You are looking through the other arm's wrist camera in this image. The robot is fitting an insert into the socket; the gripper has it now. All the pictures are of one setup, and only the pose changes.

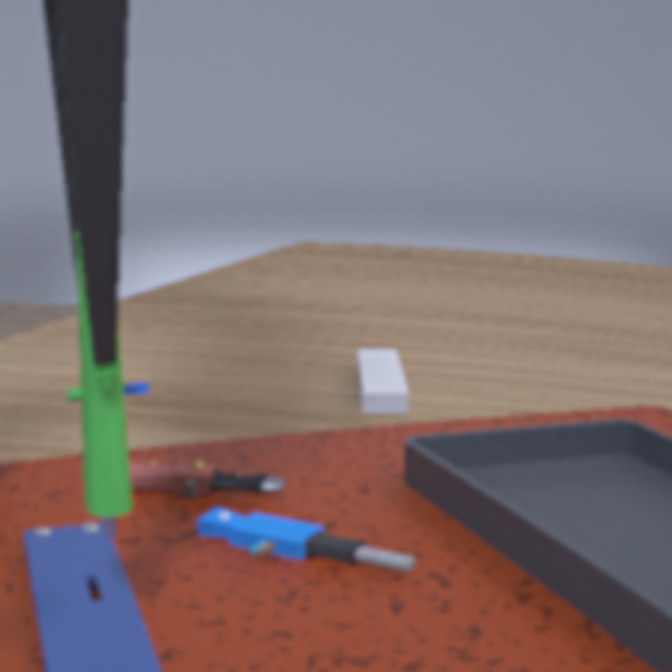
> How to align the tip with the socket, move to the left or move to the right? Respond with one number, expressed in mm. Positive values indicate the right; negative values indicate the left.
-4.8
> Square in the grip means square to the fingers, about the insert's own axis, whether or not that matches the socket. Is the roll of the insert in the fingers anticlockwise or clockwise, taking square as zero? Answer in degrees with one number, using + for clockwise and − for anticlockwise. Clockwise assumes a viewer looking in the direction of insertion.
0
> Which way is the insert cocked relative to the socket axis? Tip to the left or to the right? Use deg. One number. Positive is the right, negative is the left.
0
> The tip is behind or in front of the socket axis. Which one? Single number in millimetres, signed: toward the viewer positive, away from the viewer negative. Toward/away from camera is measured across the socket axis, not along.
9.2

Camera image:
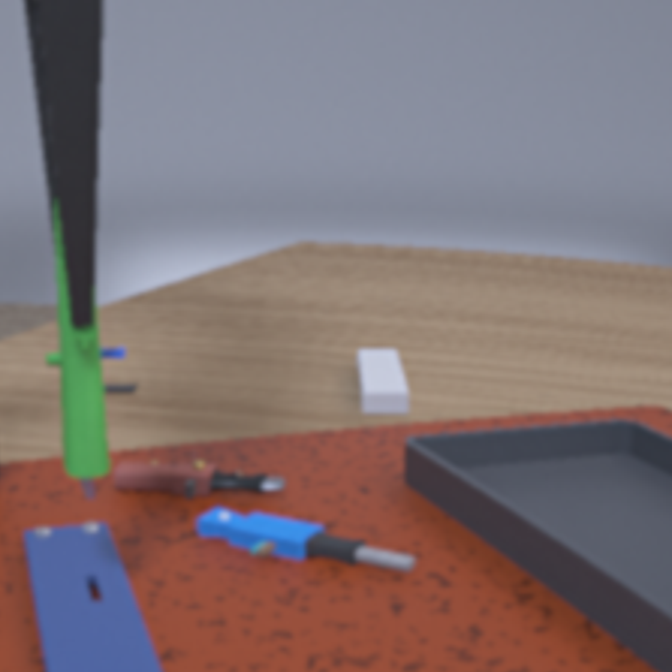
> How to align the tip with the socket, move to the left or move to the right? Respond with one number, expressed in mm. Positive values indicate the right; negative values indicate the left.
0.0
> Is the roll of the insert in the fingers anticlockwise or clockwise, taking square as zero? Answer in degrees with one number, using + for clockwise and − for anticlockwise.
0
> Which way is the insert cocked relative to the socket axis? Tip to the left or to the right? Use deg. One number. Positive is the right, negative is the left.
0
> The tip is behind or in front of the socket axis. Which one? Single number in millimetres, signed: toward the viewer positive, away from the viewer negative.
0.0

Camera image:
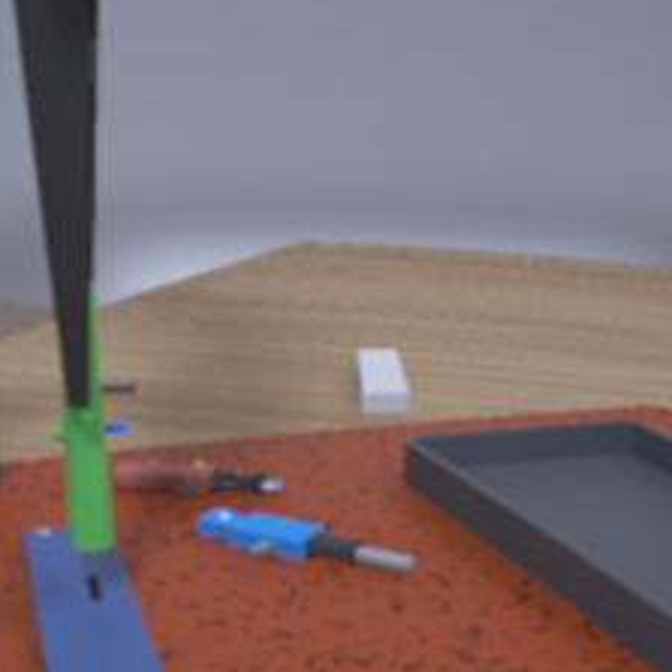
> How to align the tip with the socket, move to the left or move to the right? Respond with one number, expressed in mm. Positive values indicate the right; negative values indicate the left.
0.0
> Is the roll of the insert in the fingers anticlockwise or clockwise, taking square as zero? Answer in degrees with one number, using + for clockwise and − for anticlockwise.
-9
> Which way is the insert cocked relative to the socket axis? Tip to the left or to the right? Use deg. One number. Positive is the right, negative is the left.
0
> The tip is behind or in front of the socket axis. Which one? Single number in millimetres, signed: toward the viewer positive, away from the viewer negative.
0.0

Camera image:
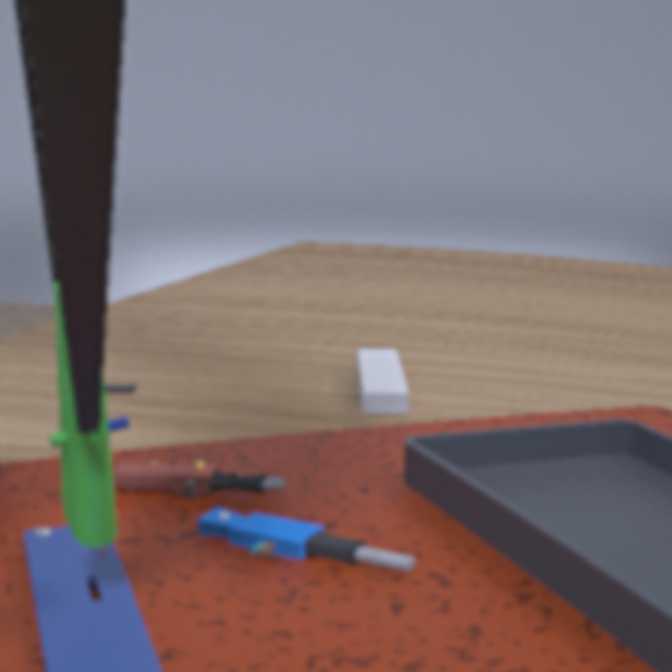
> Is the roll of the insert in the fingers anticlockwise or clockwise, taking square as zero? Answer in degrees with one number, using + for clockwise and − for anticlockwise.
-11
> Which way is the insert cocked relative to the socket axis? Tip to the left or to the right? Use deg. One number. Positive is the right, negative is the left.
0
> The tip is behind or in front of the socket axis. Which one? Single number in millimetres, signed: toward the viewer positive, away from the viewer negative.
-0.1

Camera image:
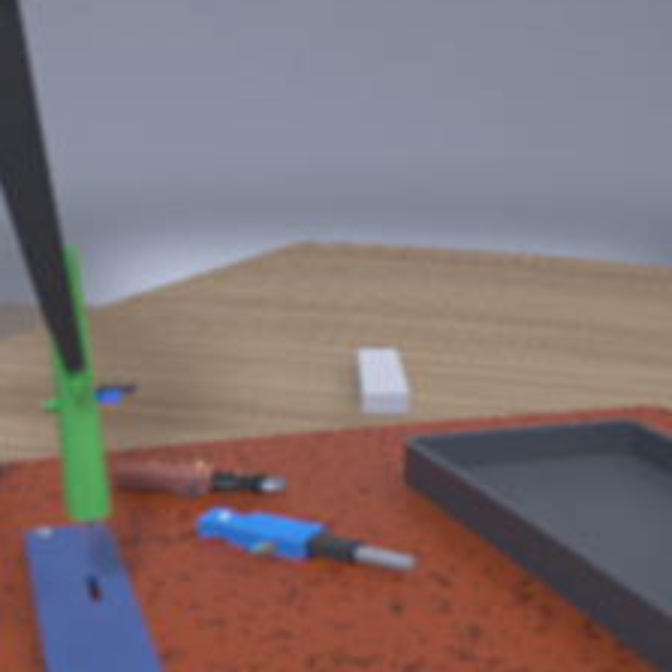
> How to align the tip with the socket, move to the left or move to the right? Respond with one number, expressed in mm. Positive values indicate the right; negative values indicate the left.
0.1
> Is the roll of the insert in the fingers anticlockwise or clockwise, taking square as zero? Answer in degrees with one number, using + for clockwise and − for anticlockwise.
0
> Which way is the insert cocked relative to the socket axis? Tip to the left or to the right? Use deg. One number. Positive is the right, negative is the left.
3
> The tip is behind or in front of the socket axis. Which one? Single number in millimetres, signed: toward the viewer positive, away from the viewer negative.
-1.9

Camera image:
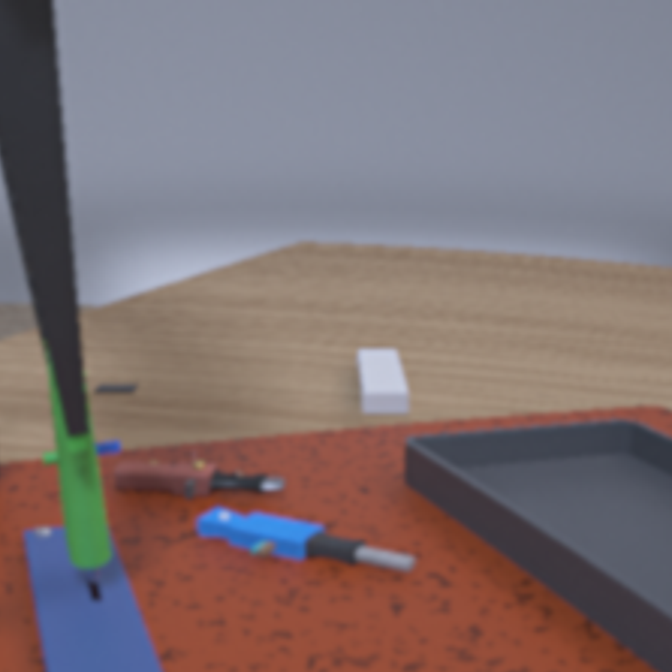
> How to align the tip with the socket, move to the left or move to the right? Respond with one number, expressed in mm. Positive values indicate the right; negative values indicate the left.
0.5
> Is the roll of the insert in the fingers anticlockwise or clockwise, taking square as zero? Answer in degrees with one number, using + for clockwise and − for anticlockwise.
1
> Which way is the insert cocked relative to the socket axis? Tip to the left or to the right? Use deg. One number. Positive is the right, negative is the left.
3
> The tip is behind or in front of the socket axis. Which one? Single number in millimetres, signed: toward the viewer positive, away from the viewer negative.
-4.6

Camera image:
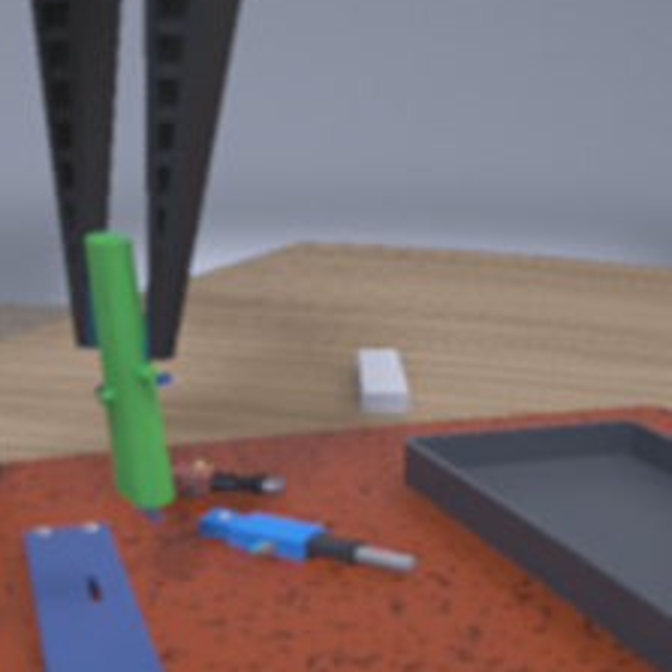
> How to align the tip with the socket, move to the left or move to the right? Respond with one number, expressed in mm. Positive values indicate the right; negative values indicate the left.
-14.8
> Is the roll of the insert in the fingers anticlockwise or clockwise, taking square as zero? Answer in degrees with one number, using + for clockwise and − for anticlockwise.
25
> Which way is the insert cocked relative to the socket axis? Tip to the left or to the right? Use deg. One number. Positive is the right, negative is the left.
5
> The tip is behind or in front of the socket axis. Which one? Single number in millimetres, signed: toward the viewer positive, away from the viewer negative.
-2.6

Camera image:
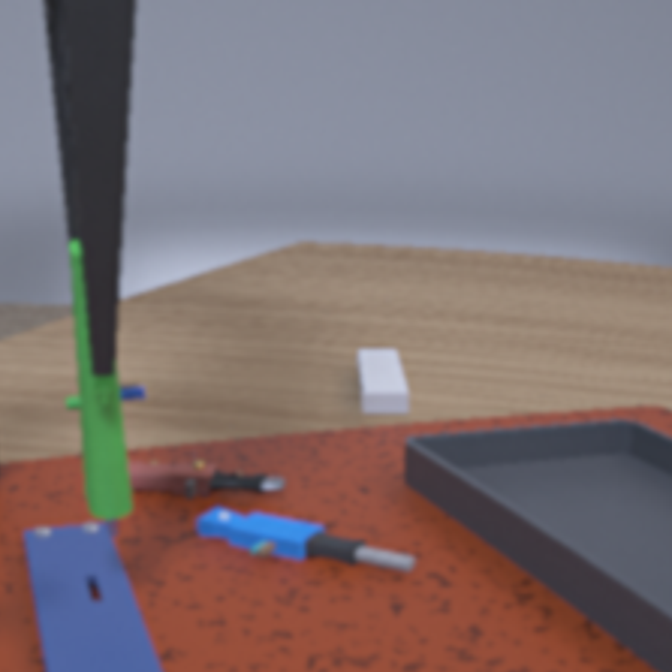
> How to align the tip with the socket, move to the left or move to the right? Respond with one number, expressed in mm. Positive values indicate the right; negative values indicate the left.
-5.2
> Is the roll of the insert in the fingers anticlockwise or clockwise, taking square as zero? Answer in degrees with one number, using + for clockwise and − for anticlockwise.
0
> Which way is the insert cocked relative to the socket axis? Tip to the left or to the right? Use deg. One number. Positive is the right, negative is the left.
2
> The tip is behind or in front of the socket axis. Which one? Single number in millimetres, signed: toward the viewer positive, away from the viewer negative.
-1.0
